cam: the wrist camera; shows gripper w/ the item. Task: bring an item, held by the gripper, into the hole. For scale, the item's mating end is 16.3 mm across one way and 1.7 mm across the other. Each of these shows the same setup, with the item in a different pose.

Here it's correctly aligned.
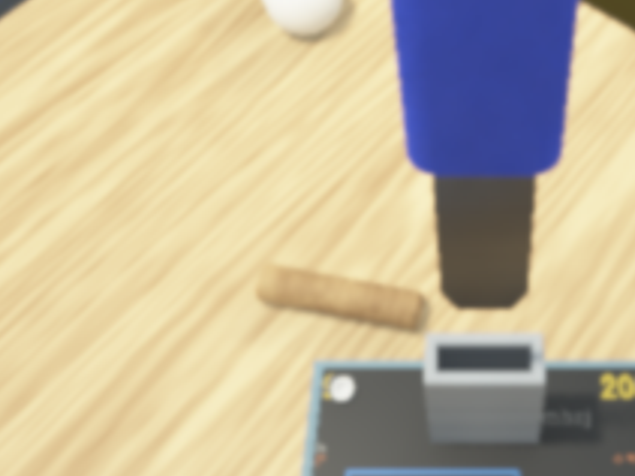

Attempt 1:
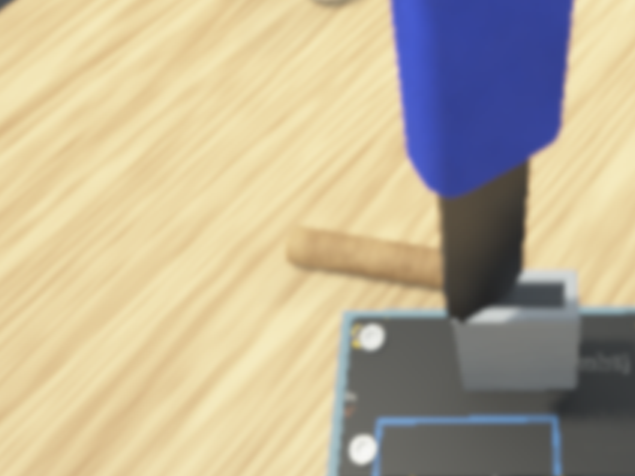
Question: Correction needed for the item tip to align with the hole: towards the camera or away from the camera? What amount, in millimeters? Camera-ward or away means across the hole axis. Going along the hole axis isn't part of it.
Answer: 5.5 mm away
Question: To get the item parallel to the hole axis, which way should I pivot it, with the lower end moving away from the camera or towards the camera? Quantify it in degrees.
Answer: 0°
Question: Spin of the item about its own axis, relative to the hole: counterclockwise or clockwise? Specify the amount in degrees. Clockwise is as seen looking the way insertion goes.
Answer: 31° counterclockwise
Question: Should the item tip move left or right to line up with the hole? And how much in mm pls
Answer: 6.3 mm right
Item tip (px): (484, 308)
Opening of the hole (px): (516, 294)
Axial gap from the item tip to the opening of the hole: 7.8 mm

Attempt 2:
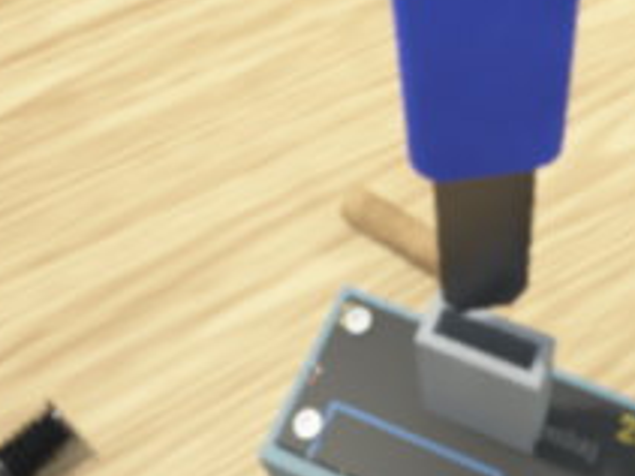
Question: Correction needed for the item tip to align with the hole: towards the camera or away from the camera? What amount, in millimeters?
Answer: 4.3 mm towards
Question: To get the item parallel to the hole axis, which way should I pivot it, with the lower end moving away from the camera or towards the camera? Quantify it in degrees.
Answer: 0°
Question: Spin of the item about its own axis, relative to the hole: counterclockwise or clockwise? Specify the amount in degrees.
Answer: 30° counterclockwise
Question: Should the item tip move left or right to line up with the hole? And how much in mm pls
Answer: 0.3 mm right
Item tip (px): (484, 308)
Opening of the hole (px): (486, 338)
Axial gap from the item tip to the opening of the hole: 3.4 mm

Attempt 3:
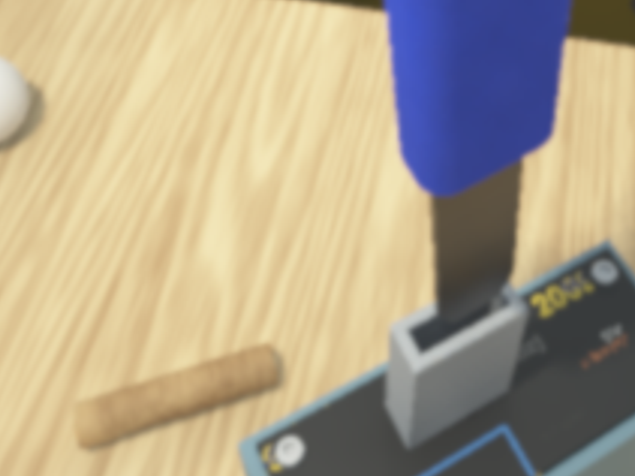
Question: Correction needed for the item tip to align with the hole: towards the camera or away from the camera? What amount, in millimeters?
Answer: 0.8 mm towards
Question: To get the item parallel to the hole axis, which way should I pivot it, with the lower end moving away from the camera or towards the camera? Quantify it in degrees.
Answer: 4° towards
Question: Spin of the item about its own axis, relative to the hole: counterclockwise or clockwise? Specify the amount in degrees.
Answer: 0°
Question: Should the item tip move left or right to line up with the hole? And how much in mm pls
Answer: 2.6 mm left
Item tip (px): (475, 307)
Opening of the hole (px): (459, 316)
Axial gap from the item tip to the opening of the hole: 3.0 mm

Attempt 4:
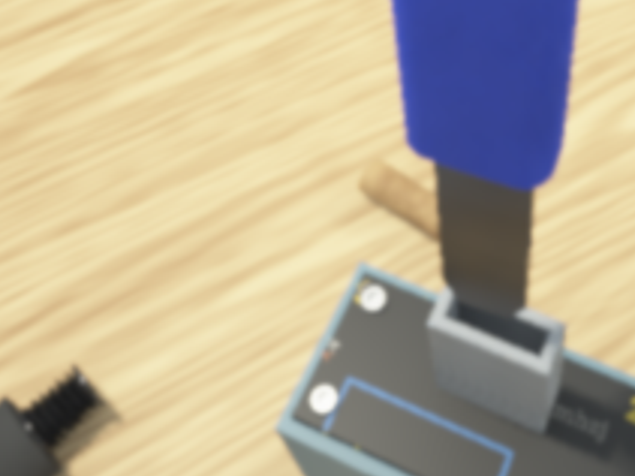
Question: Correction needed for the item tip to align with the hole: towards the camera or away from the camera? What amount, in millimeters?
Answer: 1.3 mm towards
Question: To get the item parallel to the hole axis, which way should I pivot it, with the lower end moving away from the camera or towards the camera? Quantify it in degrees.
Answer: 2° away
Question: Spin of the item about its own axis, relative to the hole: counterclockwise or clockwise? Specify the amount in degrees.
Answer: 3° counterclockwise
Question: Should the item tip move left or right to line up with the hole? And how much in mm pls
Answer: 2.4 mm right
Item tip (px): (484, 308)
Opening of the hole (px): (497, 323)
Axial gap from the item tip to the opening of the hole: 4.4 mm

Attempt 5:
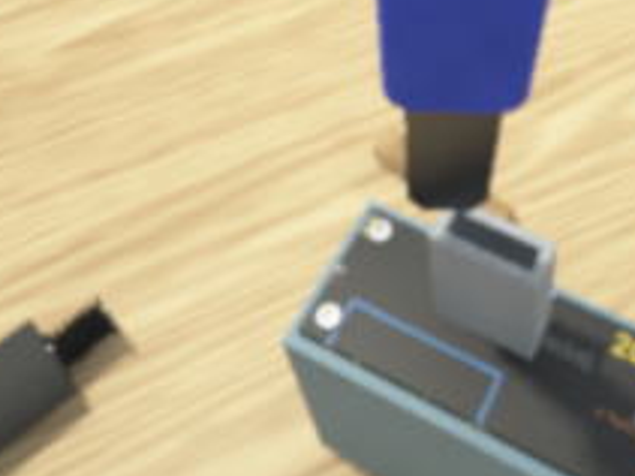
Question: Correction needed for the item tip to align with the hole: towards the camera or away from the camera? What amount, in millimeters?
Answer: 2.4 mm towards
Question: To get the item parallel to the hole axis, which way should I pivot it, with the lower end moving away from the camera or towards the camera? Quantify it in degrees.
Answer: 9° towards
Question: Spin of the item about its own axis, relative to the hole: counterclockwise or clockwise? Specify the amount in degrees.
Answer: 26° counterclockwise
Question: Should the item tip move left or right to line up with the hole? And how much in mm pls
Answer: 9.4 mm right
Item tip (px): (446, 209)
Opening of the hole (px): (492, 239)
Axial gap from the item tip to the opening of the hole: 8.9 mm

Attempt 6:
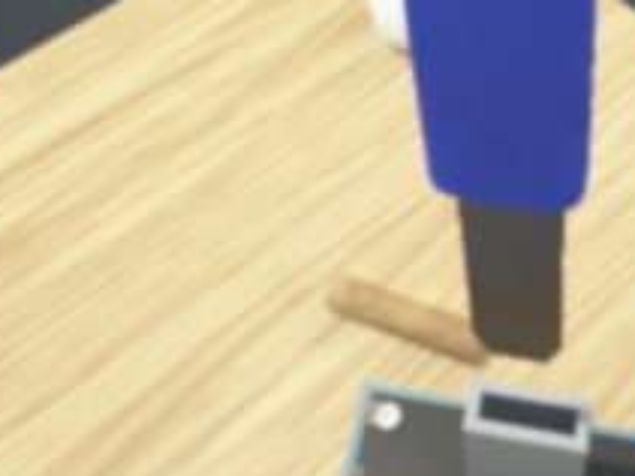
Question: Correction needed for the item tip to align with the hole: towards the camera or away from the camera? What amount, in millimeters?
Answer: 0.4 mm towards
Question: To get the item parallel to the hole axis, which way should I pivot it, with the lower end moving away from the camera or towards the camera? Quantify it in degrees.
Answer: 3° away
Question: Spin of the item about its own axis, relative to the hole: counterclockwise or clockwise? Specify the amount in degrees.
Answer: 2° clockwise
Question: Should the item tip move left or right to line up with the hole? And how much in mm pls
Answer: 2.3 mm right
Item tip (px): (518, 357)
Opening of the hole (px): (528, 413)
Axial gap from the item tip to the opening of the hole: 27.0 mm

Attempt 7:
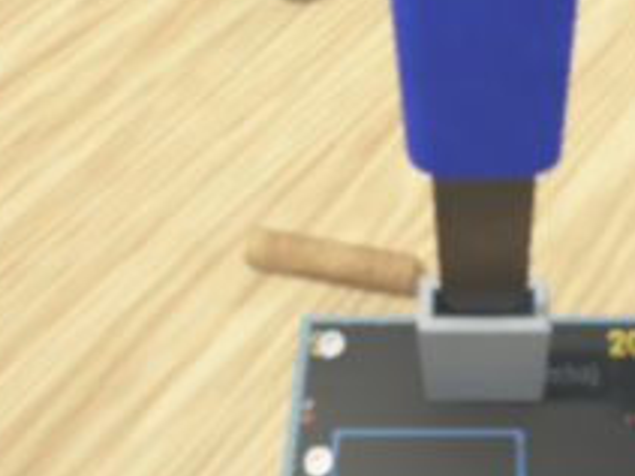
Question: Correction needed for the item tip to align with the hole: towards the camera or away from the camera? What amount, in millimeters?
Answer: 1.4 mm away
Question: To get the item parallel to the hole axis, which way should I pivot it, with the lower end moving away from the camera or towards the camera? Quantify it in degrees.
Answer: 0°
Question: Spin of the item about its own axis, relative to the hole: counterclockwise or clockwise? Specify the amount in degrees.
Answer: 0°
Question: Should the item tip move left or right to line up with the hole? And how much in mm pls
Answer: 0.0 mm
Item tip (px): (483, 308)
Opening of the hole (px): (483, 302)
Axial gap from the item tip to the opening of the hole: 0.6 mm
